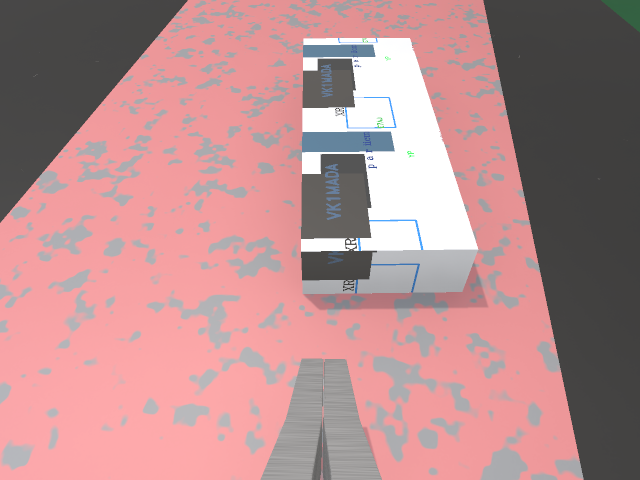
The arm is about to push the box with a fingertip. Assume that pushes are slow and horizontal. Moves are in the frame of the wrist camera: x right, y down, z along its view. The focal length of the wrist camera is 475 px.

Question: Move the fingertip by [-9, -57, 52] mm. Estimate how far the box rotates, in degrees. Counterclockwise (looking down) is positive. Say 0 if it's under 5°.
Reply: -8
